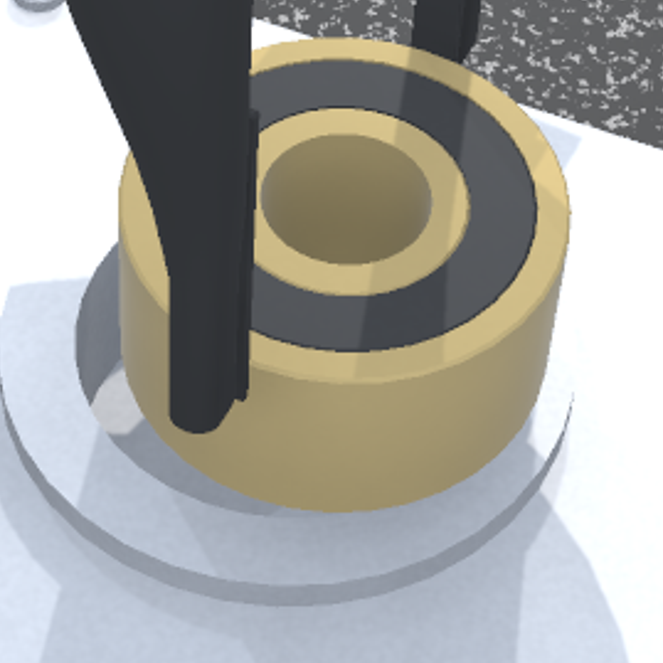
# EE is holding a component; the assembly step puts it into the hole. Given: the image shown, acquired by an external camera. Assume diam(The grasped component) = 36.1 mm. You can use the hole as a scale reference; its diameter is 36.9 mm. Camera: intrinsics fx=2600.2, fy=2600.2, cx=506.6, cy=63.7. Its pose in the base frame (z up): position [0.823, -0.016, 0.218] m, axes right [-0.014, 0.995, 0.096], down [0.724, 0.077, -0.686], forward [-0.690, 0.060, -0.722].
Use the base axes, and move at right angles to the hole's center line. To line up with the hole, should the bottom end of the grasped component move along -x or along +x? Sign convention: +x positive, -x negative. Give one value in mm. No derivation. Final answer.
-2.7

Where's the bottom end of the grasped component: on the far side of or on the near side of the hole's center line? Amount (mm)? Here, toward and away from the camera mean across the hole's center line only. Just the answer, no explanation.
near side, 2.8 mm

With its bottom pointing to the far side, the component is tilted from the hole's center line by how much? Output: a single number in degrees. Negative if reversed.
0

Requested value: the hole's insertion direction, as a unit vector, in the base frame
[0.00, 0.00, -1.00]

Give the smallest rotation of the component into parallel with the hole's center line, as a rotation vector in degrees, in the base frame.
[0, 0, 0]

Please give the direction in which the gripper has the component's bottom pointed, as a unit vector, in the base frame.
[0.00, 0.00, -1.00]

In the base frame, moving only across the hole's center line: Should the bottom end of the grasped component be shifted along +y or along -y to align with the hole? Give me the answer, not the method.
-y
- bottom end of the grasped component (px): [335, 332]
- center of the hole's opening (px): [291, 336]
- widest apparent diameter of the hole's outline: 428 px
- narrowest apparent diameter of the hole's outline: 340 px
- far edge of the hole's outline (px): [303, 175]
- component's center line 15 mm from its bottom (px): [344, 218]
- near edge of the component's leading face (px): [324, 512]
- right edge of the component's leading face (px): [547, 345]
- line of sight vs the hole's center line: 37°
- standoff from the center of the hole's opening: 4.6 mm
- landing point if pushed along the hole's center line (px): [333, 365]
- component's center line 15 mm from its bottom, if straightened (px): [344, 218]
